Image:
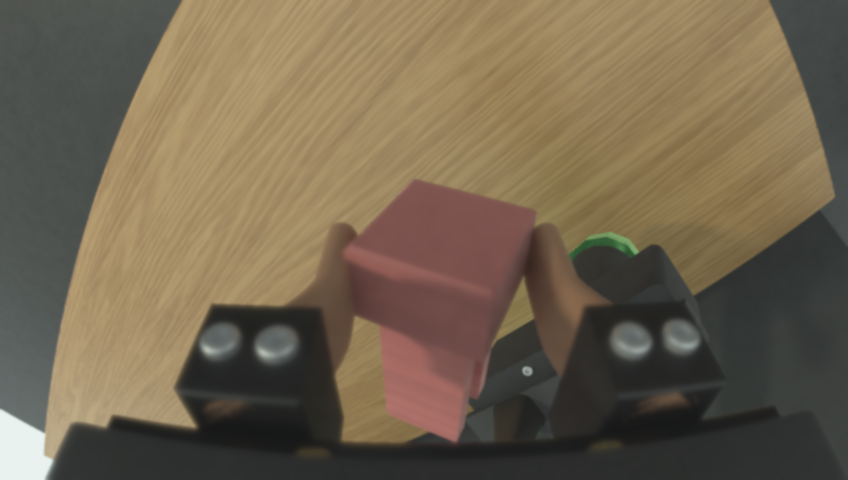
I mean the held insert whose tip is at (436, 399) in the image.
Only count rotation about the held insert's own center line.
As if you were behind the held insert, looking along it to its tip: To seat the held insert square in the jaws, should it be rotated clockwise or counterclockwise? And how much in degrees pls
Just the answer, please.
26° counterclockwise
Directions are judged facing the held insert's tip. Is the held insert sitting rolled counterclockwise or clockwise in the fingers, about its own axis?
counterclockwise
